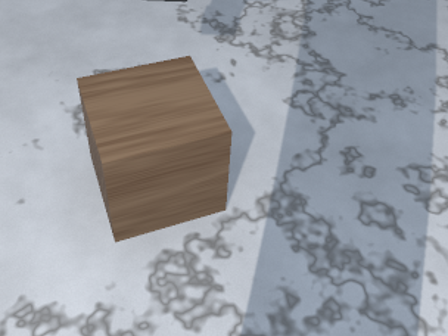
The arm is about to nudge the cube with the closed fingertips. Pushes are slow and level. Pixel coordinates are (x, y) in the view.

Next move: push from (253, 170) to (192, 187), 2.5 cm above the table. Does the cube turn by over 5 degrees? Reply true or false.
true
